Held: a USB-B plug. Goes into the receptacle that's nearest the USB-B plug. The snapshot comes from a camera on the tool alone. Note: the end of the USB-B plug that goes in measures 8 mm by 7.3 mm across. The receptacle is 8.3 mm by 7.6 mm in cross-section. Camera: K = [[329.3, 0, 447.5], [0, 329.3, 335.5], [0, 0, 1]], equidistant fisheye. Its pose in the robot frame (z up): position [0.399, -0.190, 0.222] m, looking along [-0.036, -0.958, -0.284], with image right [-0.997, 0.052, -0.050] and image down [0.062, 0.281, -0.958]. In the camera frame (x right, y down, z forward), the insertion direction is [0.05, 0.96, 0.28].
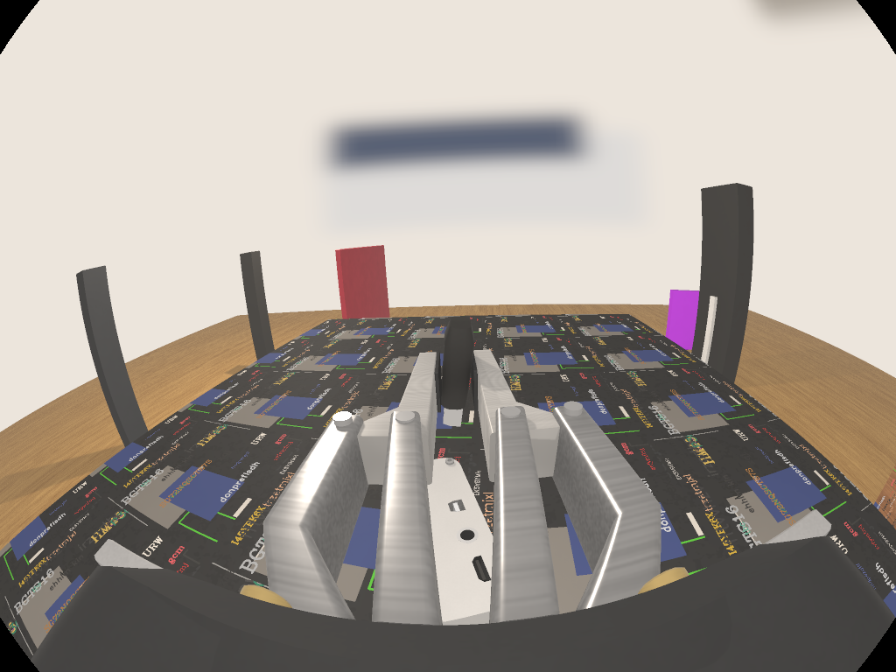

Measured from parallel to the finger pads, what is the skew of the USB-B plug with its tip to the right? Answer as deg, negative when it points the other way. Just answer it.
-6
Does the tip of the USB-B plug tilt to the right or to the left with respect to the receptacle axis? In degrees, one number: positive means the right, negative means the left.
-5
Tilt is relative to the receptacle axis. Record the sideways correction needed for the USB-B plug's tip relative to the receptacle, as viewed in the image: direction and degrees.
Right, 5°
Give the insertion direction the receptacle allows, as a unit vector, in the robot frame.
[0.00, 0.00, -1.00]
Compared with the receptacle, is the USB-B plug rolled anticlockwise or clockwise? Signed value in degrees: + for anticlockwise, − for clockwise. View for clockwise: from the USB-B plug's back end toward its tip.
-13
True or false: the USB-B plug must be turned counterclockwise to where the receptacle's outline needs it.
True
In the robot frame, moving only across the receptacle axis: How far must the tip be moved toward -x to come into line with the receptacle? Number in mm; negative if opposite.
0.0
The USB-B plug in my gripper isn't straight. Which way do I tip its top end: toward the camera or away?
Away from the camera.
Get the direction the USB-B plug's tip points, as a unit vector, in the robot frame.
[0.08, -0.32, -0.94]
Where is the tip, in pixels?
(451, 419)
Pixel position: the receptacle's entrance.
(456, 505)
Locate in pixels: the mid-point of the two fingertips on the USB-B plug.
(455, 369)
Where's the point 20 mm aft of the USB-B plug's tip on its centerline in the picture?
(455, 385)
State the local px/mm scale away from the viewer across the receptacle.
1.4
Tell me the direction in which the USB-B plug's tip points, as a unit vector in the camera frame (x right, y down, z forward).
[-0.05, 0.82, 0.57]
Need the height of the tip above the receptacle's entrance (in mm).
53.1
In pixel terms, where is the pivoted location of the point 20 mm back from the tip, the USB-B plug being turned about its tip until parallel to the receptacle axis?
(449, 376)
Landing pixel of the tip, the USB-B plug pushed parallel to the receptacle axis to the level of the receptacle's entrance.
(456, 506)
